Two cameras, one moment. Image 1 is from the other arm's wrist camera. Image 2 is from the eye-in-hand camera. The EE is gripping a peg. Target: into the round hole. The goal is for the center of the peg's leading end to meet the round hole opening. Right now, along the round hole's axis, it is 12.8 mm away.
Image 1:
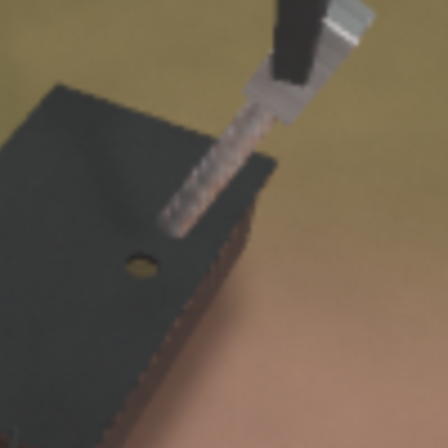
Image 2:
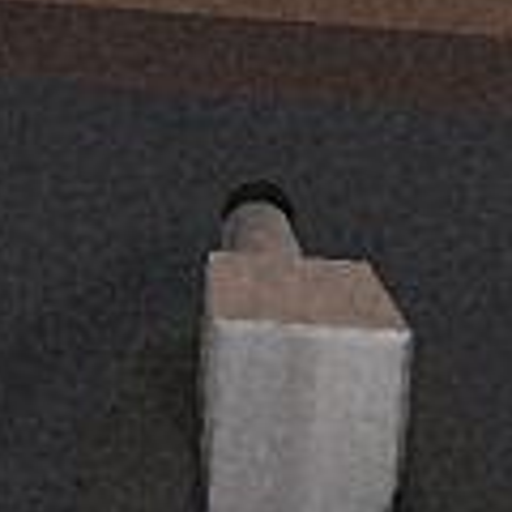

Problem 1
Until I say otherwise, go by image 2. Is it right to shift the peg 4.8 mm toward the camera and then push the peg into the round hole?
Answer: No. That move goes the wrong way. Swing the peg's tail end 2 degrees left and 21 degrees away from the camera, pivoting on its tip. Move the peg 4.8 mm away from the camera. Then slide it straight in.
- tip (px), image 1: [172, 225]
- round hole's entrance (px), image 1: [142, 265]
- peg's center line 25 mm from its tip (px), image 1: [233, 147]
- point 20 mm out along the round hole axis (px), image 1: [152, 192]
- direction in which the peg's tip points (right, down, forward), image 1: [-0.34, 0.46, 0.82]
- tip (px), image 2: [256, 237]
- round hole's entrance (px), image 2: [258, 213]
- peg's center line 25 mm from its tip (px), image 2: [270, 291]
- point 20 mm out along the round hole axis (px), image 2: [263, 330]
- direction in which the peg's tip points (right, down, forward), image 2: [-0.02, 0.08, 1.00]
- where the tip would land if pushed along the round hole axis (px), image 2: [254, 169]
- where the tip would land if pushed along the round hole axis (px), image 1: [164, 270]
